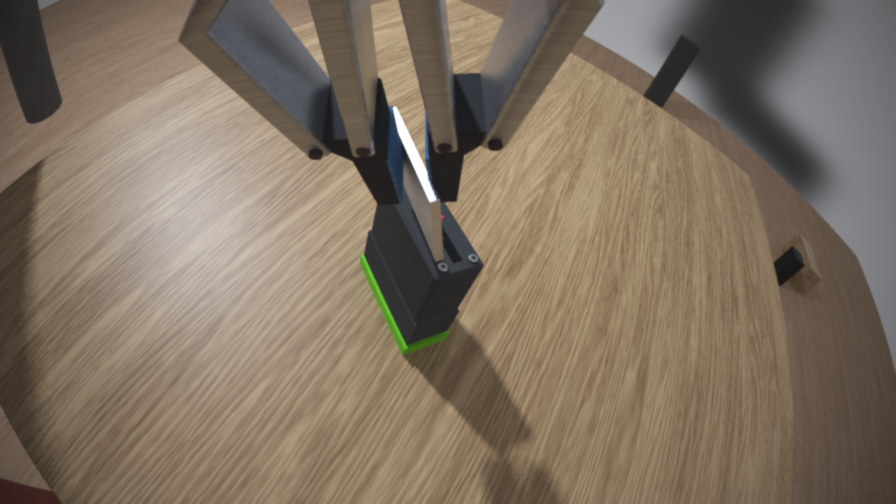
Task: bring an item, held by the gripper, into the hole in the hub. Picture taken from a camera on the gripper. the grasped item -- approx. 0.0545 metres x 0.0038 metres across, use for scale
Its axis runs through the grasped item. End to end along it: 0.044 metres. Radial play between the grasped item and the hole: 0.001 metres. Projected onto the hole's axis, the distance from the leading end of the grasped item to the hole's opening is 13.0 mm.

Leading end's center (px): (419, 213)
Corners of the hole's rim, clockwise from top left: (406, 183), (415, 181), (463, 260), (453, 263)
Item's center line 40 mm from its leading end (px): (411, 155)
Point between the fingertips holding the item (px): (416, 177)
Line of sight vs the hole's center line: 44°
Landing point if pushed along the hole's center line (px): (413, 230)
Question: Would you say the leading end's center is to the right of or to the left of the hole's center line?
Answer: Left
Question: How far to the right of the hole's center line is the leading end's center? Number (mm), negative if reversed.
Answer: -7.2
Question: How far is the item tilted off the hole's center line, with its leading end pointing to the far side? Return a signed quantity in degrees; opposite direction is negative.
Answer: 13
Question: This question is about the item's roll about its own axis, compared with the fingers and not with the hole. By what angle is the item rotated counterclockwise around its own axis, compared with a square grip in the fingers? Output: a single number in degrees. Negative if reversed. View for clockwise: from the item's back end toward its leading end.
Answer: 19
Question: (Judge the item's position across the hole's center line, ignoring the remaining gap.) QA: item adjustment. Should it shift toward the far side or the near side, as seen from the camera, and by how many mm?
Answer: Far side, 11.9 mm
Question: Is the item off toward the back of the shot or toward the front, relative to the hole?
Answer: Toward the front
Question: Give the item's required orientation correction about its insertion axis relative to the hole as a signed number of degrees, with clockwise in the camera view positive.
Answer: -6°
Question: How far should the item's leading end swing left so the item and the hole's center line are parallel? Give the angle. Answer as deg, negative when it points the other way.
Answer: 14
